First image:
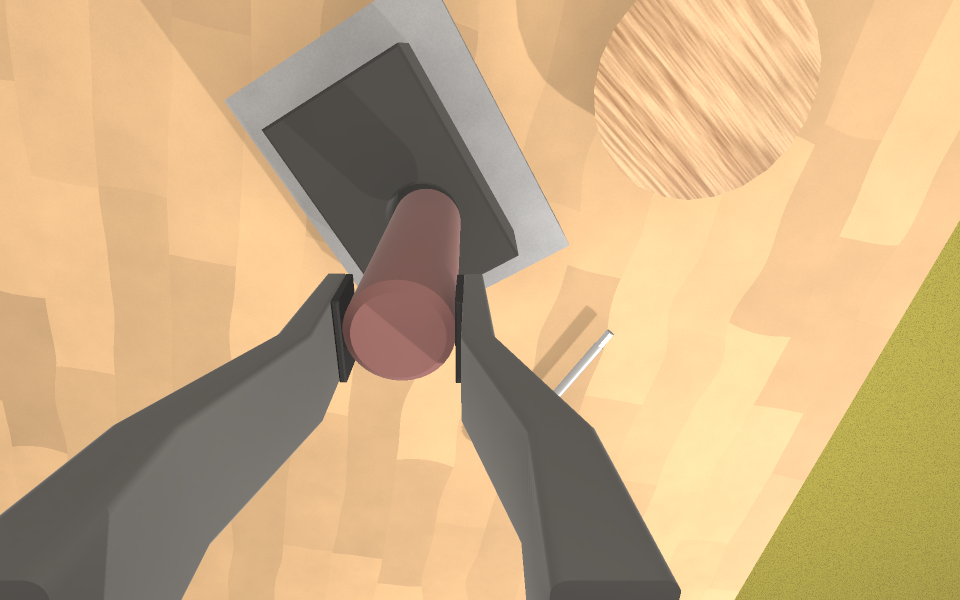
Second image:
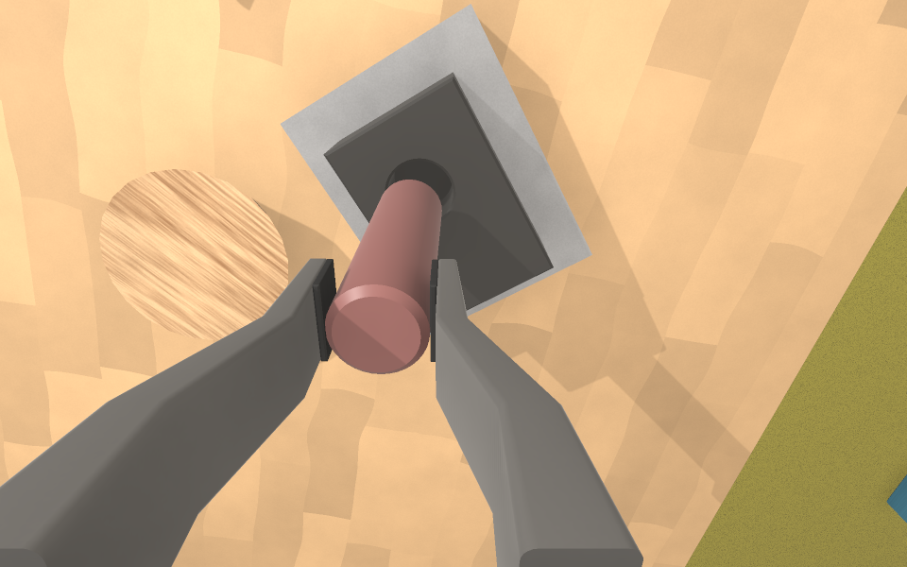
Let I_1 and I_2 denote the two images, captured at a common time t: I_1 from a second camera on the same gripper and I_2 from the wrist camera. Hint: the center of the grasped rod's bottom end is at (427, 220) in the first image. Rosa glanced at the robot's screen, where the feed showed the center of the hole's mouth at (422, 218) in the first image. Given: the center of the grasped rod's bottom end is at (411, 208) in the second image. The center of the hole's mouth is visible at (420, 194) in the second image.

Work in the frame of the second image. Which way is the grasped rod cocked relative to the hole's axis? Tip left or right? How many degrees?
Right, 0.6°
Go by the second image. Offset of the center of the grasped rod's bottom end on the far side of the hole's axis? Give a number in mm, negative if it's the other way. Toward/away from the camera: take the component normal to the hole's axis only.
3.4
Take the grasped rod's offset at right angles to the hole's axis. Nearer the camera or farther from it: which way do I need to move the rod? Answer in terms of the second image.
Nearer the camera.
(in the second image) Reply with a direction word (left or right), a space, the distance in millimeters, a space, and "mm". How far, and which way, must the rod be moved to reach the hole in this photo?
right 2.3 mm
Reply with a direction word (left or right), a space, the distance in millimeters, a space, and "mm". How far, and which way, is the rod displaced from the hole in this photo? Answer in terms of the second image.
left 2.3 mm
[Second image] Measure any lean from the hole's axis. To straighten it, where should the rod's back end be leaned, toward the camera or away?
It should be leaned toward the camera.
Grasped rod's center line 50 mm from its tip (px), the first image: (415, 267)
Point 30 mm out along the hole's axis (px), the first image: (414, 243)
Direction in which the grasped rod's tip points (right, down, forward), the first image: [-0.02, -0.39, 0.92]
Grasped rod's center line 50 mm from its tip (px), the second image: (396, 260)
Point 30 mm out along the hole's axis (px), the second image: (415, 216)
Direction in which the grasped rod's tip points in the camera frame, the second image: [0.01, -0.43, 0.90]
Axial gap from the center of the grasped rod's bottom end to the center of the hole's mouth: 11.6 mm
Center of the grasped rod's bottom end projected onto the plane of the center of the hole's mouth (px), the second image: (413, 200)
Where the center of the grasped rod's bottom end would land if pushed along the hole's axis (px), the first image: (430, 211)
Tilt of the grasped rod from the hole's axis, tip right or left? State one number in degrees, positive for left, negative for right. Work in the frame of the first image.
0.5
